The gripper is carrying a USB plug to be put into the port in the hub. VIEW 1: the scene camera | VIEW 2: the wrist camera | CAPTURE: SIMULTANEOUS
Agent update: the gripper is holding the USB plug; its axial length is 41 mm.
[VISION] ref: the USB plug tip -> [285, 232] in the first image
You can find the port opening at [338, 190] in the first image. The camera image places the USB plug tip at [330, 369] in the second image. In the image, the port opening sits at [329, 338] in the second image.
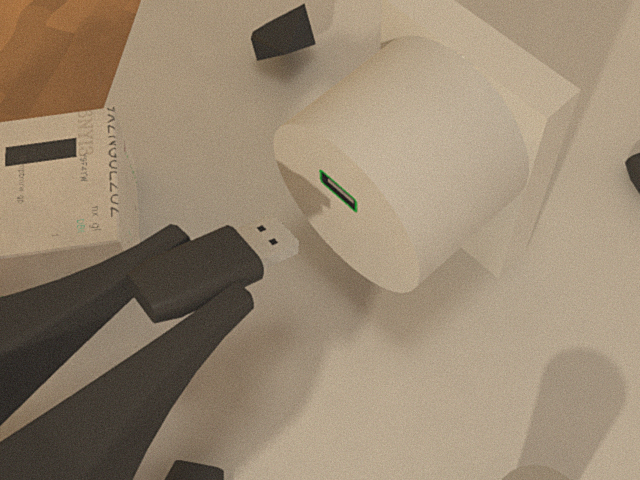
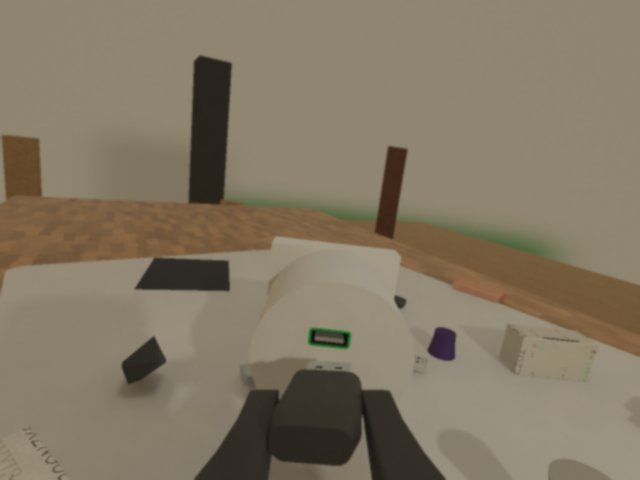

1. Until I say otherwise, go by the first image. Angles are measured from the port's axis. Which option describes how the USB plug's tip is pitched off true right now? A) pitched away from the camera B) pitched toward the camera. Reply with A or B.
A

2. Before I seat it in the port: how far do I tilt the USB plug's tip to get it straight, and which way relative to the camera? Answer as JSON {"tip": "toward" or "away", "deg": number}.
{"tip": "toward", "deg": 9}

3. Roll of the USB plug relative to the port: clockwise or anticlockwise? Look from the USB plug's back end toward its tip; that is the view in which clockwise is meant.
Anticlockwise

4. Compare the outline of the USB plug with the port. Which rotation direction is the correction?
Clockwise

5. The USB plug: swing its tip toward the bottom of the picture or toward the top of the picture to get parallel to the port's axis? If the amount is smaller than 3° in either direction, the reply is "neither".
Up

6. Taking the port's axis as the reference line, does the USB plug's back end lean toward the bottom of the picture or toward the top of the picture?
Up
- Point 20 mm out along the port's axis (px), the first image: [280, 237]
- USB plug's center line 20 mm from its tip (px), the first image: [218, 263]
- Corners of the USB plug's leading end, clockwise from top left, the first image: [272, 212], [299, 241], [298, 253], [271, 224]
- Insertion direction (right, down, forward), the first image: [0.73, -0.61, 0.32]
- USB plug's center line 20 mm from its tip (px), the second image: [323, 397]
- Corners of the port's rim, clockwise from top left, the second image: [311, 329], [349, 333], [347, 347], [310, 343]
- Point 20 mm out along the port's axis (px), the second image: [331, 373]
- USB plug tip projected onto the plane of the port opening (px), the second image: [328, 338]
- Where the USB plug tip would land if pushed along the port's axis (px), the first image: [337, 190]
